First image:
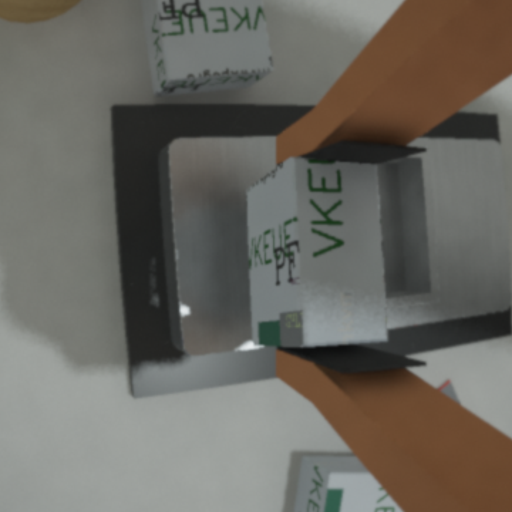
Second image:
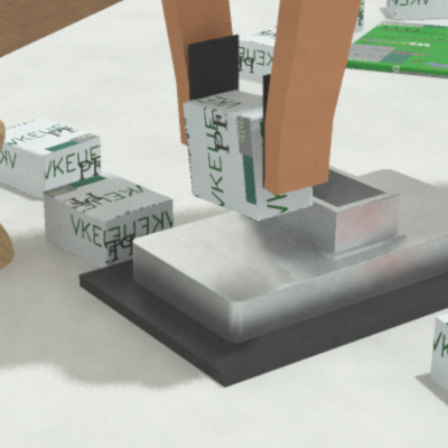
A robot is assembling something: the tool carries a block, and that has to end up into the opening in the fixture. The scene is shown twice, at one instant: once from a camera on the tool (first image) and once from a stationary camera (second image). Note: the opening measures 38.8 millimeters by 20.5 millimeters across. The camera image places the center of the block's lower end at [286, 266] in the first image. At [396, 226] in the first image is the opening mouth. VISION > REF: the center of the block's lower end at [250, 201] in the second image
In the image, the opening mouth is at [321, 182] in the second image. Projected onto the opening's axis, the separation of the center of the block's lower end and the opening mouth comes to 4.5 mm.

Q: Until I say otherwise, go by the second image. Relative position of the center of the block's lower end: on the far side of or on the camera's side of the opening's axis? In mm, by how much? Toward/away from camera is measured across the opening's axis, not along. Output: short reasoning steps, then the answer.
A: The second image: leading end at [250, 201], opening at [321, 182]
The first image: leading end at [286, 266], opening at [396, 226]
Let g be the gap along the axis, d the offset away from the second image's camera, and s the offset to the right in the second image
s ≈ -22.2 mm
In the second image it looks -6.3 mm out along the axis: 0.93 g + 0.36 d + 0.01 s = -6.3
In the first image it looks 7.6 mm across the axis (down is positive): -0.76 d + 0.65 s = 7.6
Solving: g = 4.7 mm, d = -29.0 mm
Answer: 29.0 mm to the camera's side
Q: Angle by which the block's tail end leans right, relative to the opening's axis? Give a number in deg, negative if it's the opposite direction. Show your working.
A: Leading end at [250, 201]
30 mm back along its center line: [242, 106]
If it were straight, that would be at [252, 107]
The difference has a component of 10.1 px left
At about 3.36 px/mm, that's 10.1 / 3.36 = 3.0 mm
Its tail end leans asin(3.0 / 30) = 6° that way, so its leading end points right
Answer: -6
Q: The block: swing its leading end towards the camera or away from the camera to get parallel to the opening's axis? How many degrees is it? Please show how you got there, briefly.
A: If it were straight, the block would be seen about 68° from end-on
It's seen about 73° from end-on
Its tail end leans 73 - 68 = 5° away from the camera, so its leading end points towards the camera
Answer: 5 degrees away
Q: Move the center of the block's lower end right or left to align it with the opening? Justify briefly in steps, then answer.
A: Leading end at [250, 201], opening at [321, 182]
Gap along the axis ≈ 4.5 mm
Pushed straight in, it lands at [250, 214]
Its miss has a component of 70.2 px left
Scale that way ≈ 3.16 px/mm
Offset = 70.2 / 3.16 = 22.2 mm
Answer: right
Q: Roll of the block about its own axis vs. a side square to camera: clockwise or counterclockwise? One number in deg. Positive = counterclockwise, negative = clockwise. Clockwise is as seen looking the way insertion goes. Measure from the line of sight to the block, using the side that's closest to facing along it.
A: 32
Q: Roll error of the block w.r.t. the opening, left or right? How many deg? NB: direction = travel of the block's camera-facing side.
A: 4 degrees left
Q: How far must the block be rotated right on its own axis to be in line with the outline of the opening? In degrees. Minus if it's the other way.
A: 4
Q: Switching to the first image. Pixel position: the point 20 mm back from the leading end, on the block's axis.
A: [319, 256]
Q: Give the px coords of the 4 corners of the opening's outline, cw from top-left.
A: [359, 156], [421, 156], [431, 292], [369, 300]
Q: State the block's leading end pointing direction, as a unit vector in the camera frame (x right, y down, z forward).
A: [-0.37, 0.12, 0.92]
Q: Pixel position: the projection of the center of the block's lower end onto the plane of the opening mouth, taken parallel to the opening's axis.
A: [279, 266]
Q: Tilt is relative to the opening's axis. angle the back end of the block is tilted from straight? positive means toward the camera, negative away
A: +2°
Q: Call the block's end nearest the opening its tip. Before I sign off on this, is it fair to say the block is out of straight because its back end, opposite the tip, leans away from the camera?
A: No
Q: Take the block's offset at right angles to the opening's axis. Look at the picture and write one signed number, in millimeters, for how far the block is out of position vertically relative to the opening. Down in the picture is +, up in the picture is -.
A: +9.3 mm
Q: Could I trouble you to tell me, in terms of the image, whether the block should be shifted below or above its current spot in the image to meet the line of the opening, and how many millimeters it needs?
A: Above, 9.3 mm
